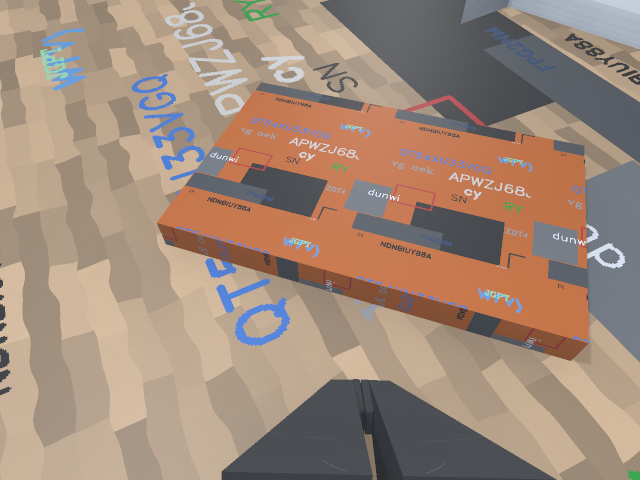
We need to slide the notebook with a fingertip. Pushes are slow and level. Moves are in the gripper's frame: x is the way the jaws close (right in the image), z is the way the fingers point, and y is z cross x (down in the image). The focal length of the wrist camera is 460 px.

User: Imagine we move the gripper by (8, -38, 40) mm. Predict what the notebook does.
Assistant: It slides along with almost no turn.

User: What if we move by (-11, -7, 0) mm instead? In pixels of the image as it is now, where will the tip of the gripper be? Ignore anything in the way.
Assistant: (323, 366)
